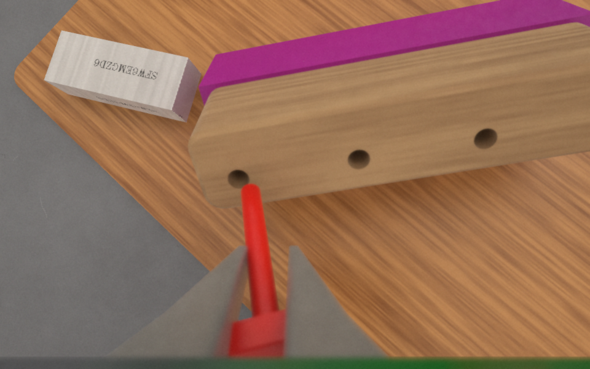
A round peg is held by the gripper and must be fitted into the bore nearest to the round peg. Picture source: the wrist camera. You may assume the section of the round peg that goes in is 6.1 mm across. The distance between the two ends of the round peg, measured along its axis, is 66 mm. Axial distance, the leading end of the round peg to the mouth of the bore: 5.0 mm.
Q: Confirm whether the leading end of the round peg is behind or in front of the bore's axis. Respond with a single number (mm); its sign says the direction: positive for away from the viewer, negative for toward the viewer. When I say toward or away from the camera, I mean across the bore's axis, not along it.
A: 0.8
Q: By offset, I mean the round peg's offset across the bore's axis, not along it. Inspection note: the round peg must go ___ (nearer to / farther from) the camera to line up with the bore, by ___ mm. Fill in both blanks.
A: Nearer to, 0.8 mm
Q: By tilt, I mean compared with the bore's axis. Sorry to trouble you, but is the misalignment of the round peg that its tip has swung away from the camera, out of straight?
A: Yes
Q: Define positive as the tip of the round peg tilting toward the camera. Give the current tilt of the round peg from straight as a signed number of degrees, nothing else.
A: -2.4
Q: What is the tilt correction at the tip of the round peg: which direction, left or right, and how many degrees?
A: Right, 8.3°
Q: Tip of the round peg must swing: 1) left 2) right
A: 2
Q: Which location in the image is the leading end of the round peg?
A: (250, 192)
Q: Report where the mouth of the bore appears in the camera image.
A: (238, 179)
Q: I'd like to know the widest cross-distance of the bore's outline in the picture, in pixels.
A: 22
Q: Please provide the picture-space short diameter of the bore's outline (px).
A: 19
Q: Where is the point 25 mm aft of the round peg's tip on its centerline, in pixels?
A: (256, 240)
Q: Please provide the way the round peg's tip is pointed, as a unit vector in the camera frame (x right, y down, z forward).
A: [-0.15, -0.51, 0.85]
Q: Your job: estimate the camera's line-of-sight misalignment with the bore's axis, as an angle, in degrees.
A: 31.5
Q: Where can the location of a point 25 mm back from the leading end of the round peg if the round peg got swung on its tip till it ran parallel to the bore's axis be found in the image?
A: (242, 241)
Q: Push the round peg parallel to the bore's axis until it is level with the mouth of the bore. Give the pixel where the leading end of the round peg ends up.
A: (251, 183)
